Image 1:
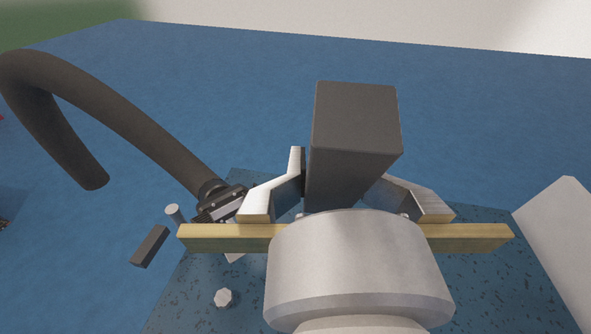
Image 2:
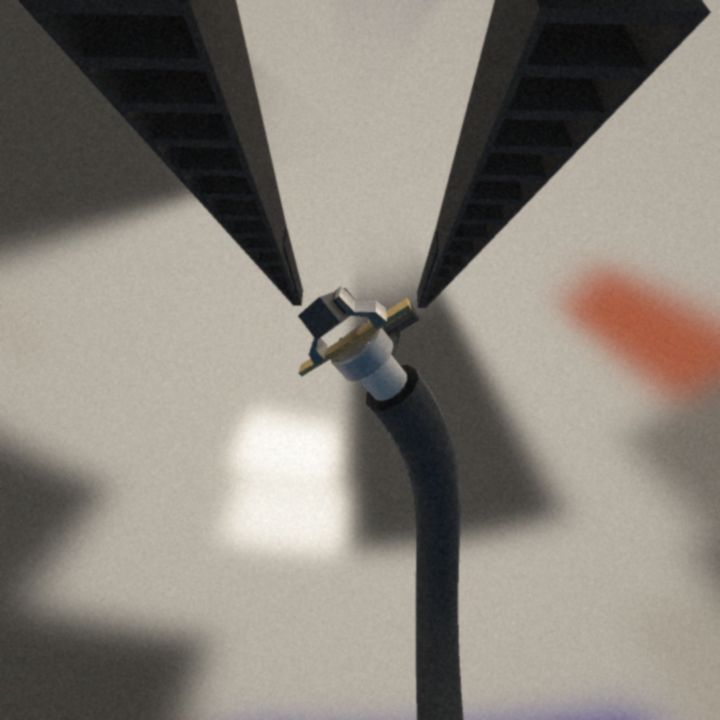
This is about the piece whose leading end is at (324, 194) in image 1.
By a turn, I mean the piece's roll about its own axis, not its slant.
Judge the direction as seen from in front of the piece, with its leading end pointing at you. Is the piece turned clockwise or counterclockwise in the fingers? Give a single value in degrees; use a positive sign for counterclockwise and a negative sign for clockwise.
6
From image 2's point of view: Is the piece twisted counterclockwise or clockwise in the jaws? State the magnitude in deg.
counterclockwise, 6°
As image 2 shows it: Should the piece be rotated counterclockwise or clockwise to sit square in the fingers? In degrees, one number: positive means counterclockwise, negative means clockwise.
-6
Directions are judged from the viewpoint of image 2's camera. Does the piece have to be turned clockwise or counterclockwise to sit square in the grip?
clockwise
